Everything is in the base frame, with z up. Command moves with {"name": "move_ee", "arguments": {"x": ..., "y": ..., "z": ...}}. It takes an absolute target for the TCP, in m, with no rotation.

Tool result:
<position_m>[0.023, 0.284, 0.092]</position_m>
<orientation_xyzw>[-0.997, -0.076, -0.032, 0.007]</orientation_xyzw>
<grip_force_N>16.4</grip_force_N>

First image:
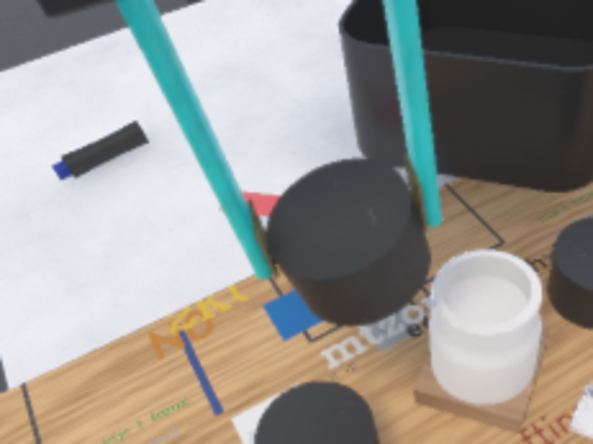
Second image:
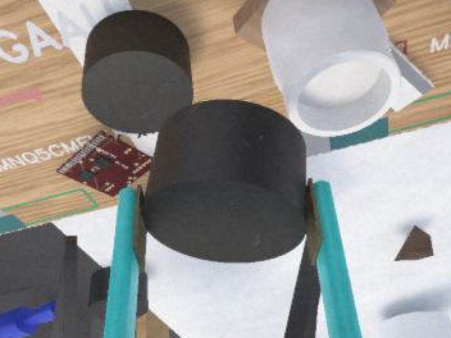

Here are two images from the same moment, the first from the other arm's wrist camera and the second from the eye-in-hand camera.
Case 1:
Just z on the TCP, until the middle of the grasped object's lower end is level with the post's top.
{"name": "move_ee", "arguments": {"x": 0.023, "y": 0.284, "z": 0.070}}
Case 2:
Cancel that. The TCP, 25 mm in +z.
{"name": "move_ee", "arguments": {"x": 0.023, "y": 0.284, "z": 0.117}}
